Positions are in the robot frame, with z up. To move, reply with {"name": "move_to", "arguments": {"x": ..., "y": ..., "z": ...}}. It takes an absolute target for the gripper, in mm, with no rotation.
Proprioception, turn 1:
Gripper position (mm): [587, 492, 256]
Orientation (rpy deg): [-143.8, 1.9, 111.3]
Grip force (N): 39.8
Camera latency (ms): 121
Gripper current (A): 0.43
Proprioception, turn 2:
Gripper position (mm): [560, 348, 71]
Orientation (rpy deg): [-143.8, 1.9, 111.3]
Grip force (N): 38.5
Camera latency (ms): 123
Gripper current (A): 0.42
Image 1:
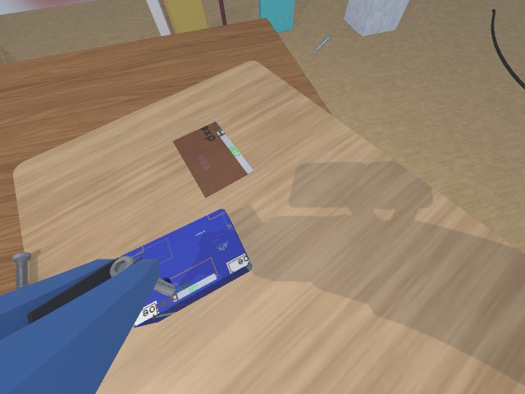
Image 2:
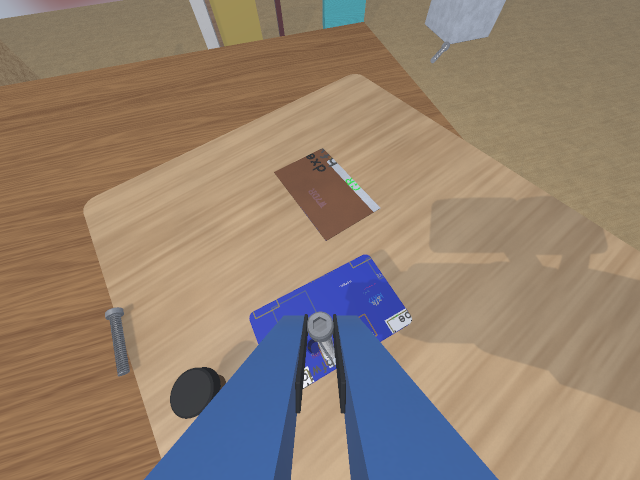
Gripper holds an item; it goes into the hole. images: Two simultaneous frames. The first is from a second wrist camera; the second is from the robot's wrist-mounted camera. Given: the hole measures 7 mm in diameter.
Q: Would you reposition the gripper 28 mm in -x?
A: {"name": "move_to", "arguments": {"x": 532, "y": 348, "z": 71}}

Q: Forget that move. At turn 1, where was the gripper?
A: [587, 492, 256]

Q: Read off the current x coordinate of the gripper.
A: 560 mm
